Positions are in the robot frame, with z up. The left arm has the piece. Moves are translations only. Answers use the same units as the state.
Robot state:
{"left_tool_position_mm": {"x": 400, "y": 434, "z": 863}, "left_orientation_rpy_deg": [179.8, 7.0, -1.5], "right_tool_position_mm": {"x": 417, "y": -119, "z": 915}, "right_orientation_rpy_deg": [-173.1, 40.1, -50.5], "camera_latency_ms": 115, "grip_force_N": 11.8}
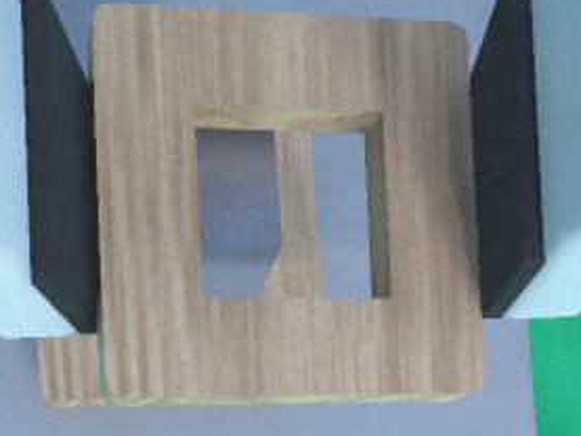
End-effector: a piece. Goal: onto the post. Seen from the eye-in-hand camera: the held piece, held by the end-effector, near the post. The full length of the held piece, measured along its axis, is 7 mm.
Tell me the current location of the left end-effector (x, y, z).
{"x": 400, "y": 434, "z": 863}
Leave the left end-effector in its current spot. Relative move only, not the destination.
{"x": 0, "y": 0, "z": 0}
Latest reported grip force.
11.8 N
